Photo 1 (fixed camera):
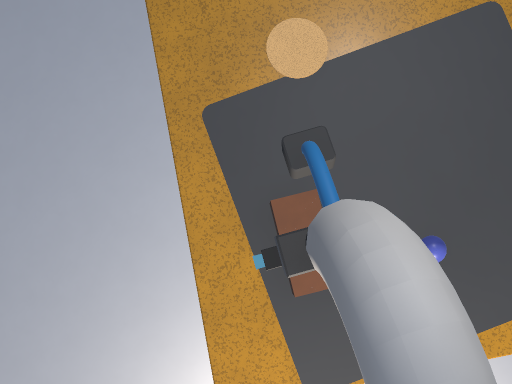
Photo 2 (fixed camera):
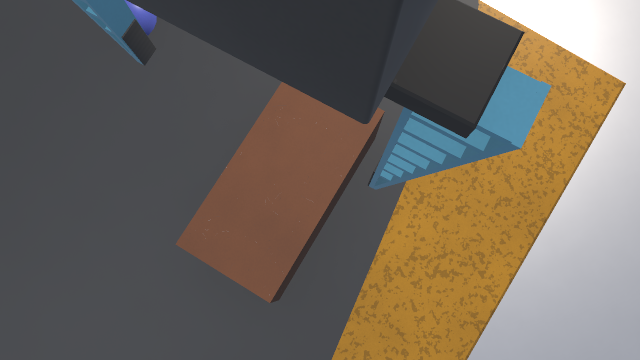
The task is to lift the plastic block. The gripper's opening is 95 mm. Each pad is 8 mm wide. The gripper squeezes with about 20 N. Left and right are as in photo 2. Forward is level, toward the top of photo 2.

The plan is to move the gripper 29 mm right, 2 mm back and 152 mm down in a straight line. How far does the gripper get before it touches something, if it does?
About 113 mm
